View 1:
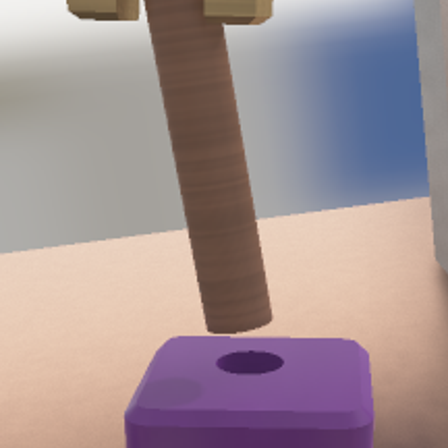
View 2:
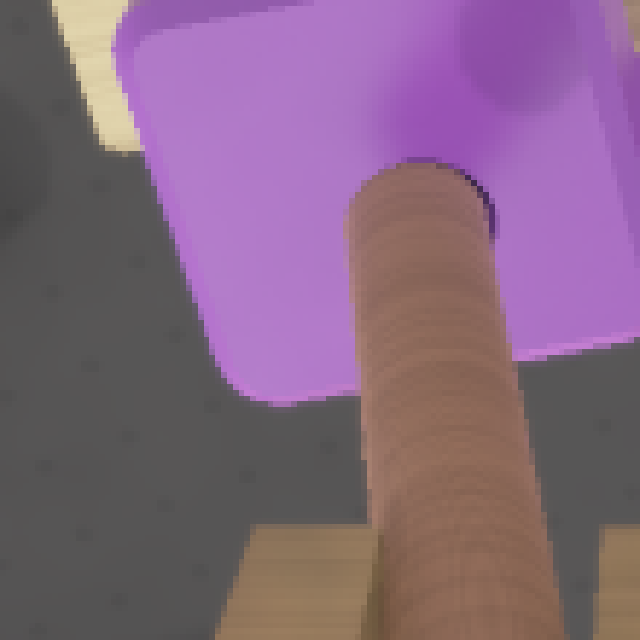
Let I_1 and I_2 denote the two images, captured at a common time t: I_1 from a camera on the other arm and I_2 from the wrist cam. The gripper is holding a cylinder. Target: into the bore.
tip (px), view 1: [240, 323]
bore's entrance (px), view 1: [249, 362]
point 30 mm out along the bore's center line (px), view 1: [246, 154]
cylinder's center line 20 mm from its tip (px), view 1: [214, 180]
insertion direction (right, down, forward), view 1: [-0.03, 0.94, 0.34]
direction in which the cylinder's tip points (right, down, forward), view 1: [0.13, 0.94, 0.31]
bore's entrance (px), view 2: [425, 223]
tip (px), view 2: [415, 225]
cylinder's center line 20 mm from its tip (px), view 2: [438, 385]
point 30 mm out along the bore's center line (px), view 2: [377, 466]
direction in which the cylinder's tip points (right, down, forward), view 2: [-0.19, -0.46, 0.87]
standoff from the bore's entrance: 7.1 mm
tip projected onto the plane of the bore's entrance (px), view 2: [425, 175]
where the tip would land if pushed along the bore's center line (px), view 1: [240, 371]
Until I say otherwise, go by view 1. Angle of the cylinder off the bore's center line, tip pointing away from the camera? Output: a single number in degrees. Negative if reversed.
-3
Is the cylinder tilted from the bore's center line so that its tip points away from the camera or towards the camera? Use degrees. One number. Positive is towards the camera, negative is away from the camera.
3
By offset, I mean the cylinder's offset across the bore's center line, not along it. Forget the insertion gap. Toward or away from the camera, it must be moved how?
Away from the camera
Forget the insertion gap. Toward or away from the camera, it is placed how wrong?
Too much toward the camera
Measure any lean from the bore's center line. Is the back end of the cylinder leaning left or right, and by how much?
Left, 9°
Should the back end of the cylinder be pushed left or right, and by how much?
Right, 9°
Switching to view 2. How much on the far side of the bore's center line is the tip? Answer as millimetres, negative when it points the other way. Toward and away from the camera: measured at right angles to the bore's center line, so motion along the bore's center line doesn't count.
-3.7
